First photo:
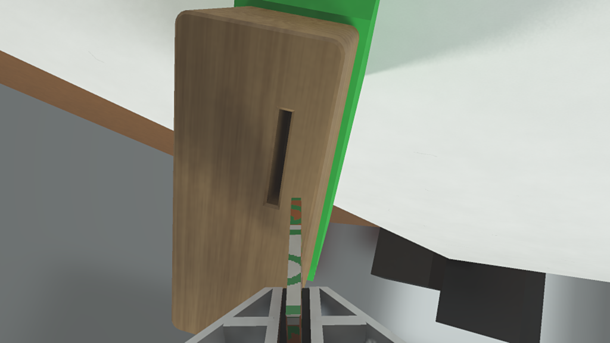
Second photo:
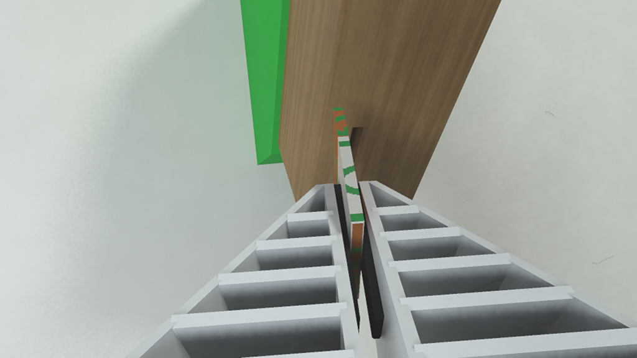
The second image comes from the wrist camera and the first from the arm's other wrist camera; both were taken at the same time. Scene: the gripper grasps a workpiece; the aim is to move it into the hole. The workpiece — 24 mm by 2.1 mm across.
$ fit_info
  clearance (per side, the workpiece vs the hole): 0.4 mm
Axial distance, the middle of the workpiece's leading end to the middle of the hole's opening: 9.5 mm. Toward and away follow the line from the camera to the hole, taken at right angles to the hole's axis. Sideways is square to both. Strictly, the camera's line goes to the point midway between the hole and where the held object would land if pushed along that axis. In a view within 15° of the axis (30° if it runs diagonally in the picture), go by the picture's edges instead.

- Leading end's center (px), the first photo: (297, 242)
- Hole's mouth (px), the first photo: (277, 161)
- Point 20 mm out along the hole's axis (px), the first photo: (250, 201)
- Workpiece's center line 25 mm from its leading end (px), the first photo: (295, 333)
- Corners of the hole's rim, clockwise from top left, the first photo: (278, 109), (291, 112), (277, 207), (265, 204)
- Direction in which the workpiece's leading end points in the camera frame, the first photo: [-0.01, -0.46, 0.89]
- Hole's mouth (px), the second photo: (350, 163)
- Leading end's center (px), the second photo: (338, 150)
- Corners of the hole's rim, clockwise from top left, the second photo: (353, 129), (364, 128), (346, 193), (337, 194)
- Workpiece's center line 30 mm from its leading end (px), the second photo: (354, 256)
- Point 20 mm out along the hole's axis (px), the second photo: (375, 218)
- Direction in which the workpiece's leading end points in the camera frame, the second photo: [-0.06, -0.69, 0.72]
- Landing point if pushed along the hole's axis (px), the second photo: (326, 125)
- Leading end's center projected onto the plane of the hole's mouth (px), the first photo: (305, 220)
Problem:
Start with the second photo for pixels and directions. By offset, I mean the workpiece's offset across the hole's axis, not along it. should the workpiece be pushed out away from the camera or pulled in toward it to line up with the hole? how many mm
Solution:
pushed out away from the camera, 16.9 mm
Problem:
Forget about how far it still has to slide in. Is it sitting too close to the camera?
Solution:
Yes
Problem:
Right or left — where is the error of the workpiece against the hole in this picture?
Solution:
Left
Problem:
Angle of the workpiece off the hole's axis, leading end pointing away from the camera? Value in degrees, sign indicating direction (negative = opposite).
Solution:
6.6
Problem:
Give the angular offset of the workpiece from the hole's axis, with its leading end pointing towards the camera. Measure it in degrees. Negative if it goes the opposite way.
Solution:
-6.6
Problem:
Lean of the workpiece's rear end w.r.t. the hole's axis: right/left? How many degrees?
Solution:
Left, 10.2°
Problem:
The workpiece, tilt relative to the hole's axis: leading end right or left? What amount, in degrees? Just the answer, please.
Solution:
Right, 10.2°
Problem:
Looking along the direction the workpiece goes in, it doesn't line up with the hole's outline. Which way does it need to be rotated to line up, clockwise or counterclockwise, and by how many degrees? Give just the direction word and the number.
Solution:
clockwise 9.6
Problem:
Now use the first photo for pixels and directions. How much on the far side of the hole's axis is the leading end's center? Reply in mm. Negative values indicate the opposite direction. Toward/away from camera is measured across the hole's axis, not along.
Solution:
11.5
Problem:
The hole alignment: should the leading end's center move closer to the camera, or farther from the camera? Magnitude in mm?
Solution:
Closer, 11.5 mm
